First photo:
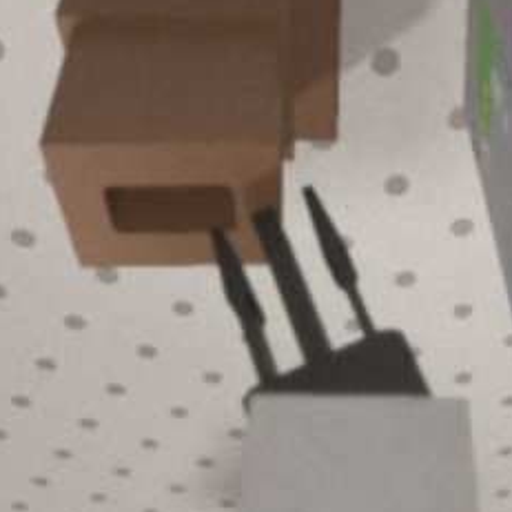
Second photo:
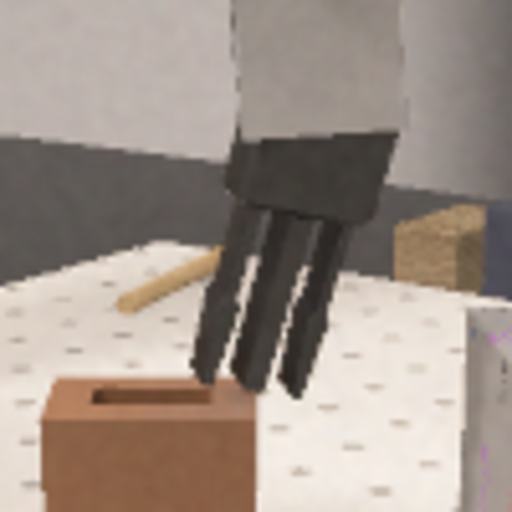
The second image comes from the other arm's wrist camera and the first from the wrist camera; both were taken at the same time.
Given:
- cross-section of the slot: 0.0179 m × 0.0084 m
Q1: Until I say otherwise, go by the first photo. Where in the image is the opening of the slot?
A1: (171, 210)
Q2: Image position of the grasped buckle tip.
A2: (269, 226)
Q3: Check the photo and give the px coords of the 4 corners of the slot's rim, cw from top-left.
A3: (100, 186), (233, 184), (238, 232), (114, 234)
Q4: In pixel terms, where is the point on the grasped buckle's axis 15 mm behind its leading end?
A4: (299, 303)
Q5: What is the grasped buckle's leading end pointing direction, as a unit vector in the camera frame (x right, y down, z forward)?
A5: [-0.31, -0.81, 0.50]
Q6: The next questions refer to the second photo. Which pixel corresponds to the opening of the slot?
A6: (152, 396)
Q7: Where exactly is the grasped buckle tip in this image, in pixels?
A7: (245, 382)
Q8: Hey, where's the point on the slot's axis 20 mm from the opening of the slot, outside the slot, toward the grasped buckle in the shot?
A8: (150, 264)
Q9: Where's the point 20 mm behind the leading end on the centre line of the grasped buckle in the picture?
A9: (282, 255)
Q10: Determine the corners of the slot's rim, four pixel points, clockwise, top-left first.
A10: (94, 387), (213, 388), (212, 405), (89, 404)
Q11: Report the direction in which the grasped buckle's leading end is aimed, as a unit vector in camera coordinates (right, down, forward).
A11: [-0.25, 0.89, 0.37]
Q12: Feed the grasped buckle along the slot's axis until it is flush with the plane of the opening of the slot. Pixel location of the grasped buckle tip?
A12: (245, 398)
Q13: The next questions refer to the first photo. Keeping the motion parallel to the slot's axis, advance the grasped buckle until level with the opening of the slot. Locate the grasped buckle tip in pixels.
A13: (269, 214)
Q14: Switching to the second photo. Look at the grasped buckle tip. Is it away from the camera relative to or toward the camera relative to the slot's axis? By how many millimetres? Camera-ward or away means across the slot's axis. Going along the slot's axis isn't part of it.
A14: 1.5 mm toward
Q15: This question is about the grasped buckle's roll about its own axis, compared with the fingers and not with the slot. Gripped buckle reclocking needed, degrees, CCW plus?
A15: -16°
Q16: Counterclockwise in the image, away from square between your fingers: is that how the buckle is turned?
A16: Yes
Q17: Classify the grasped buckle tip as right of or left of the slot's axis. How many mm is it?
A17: 13.7 mm right
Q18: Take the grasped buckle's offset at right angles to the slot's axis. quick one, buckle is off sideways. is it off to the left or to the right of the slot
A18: to the right
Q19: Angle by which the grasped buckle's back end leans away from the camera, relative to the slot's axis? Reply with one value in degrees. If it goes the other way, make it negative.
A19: -3
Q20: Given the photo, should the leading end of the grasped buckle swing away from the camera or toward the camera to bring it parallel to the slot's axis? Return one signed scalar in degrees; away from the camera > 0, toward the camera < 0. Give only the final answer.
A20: -3
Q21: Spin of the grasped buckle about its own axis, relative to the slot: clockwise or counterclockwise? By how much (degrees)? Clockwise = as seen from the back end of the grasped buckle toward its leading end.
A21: 18° counterclockwise
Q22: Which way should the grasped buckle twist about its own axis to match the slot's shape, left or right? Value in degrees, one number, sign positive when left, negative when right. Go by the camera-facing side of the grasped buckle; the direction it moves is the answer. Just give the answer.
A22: 18
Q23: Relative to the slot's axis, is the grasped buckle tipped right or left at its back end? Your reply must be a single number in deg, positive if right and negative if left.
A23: 15
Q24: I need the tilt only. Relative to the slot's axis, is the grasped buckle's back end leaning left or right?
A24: right
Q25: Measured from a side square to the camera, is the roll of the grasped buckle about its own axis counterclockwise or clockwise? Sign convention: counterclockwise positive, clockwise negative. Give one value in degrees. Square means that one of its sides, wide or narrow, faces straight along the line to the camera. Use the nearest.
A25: 22
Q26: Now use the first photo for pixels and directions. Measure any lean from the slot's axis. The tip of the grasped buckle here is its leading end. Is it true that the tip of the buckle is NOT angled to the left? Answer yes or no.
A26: no
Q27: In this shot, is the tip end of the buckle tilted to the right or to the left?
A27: It's tilted to the left.
